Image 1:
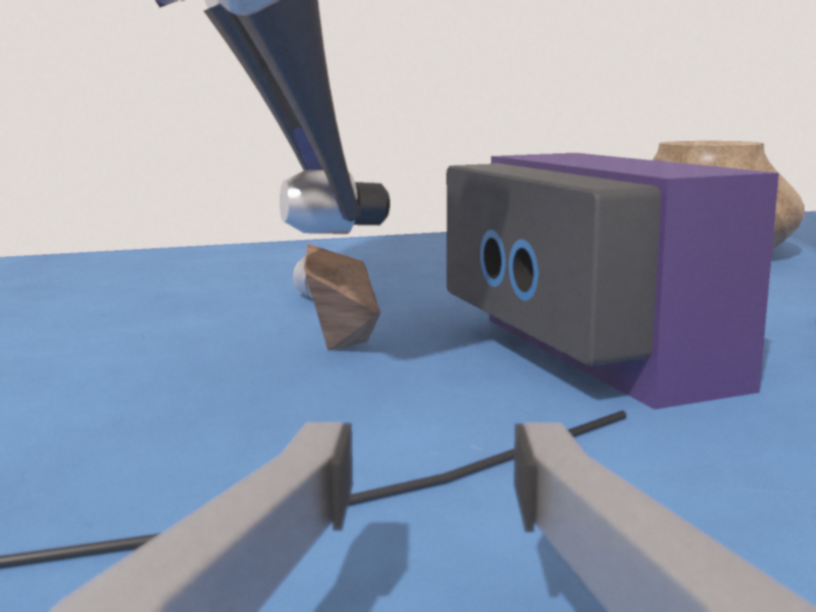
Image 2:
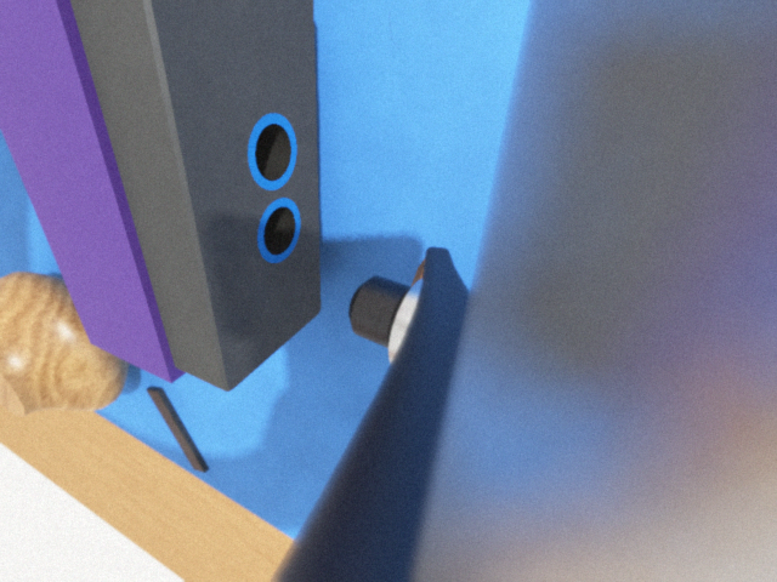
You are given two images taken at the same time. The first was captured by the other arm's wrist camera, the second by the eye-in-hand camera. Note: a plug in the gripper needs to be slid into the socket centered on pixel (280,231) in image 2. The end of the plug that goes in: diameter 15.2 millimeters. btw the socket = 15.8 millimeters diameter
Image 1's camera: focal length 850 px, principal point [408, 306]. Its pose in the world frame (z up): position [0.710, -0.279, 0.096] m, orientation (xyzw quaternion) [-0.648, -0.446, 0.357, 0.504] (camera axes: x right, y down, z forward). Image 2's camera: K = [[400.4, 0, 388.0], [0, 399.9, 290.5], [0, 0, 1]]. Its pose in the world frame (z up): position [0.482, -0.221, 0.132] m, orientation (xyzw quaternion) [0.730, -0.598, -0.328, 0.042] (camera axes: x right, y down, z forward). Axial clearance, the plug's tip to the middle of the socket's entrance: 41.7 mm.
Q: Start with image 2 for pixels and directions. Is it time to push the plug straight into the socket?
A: No. Tilt the plug's back end 2° up in the image and 5° away from the camera, pivoting on its tip. Shift the plug 1.2 cm up in the image and 1.9 cm away from the camera. Then push it straight in.
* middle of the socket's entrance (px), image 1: [492, 258]
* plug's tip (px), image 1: [385, 204]
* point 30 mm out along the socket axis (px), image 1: [417, 264]
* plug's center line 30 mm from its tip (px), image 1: [301, 201]
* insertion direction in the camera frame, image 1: [0.94, -0.09, 0.33]
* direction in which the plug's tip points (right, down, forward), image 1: [0.93, -0.01, 0.37]
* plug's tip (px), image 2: [361, 302]
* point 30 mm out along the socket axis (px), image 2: [363, 254]
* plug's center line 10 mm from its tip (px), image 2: [397, 316]
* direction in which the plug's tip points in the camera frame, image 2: [-0.86, -0.31, 0.41]
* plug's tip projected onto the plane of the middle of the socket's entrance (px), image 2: [228, 258]
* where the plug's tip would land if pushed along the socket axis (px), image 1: [493, 198]
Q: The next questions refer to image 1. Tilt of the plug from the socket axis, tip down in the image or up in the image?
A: down
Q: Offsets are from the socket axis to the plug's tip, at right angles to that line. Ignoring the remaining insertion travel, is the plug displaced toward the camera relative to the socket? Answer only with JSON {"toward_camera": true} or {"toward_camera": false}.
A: {"toward_camera": true}
